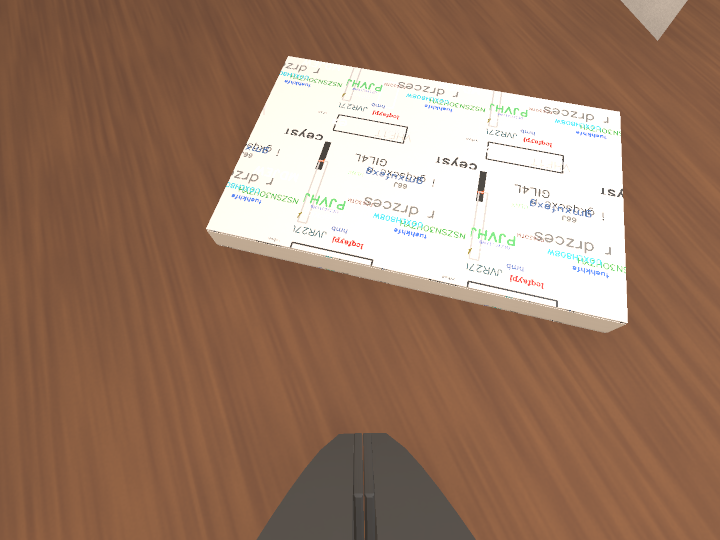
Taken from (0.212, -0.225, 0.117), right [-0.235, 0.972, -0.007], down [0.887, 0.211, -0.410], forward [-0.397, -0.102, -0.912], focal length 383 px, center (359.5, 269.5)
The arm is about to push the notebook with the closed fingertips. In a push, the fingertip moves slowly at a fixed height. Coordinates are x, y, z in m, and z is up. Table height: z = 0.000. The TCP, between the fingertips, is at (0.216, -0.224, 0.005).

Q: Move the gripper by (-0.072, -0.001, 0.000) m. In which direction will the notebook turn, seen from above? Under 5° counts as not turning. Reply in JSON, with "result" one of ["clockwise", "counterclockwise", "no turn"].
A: {"result": "no turn"}

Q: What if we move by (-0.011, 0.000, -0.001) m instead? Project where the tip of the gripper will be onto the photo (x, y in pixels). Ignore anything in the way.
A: (372, 418)

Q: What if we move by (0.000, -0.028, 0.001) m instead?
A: (261, 434)

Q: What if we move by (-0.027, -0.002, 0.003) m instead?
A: (377, 356)

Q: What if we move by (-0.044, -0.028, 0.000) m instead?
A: (308, 285)

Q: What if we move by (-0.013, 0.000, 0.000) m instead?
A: (373, 412)

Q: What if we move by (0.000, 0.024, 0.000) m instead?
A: (456, 486)
